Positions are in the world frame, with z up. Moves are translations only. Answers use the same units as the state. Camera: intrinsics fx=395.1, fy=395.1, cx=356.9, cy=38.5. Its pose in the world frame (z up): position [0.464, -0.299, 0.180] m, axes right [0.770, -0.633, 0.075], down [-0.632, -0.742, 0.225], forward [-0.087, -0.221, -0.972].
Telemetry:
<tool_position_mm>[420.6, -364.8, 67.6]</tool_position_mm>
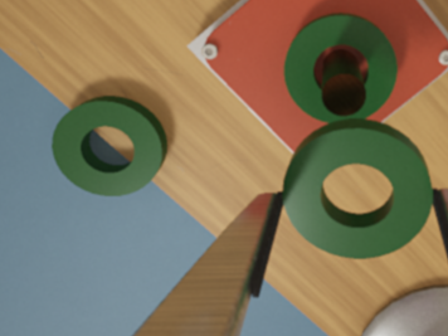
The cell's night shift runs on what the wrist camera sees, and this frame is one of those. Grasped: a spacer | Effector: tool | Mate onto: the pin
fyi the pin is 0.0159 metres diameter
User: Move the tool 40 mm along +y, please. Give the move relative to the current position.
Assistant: [0.0, 40.0, 0.0]

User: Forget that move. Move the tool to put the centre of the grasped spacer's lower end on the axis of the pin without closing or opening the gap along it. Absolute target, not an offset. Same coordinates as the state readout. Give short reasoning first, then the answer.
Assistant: Now at [420.6, -364.8, 67.6]
Move by [13.5, 22.5, 0.0]
x: 420.6 + 13.5 = 434.1
y: -364.8 + 22.5 = -342.3
z: 67.6 + 0.0 = 67.6
Final answer: [434.1, -342.3, 67.6]
